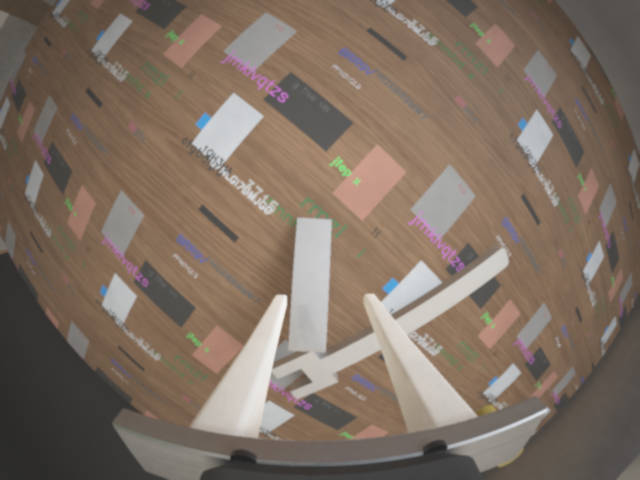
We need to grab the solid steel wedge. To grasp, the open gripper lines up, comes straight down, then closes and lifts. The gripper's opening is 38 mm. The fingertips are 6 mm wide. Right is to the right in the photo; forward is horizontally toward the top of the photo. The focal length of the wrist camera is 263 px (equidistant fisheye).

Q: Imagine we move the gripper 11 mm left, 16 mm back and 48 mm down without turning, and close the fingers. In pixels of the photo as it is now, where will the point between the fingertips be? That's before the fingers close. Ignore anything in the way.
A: [307, 292]

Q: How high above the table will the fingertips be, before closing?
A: 11 mm

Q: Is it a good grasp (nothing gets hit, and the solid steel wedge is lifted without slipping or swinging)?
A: Yes.
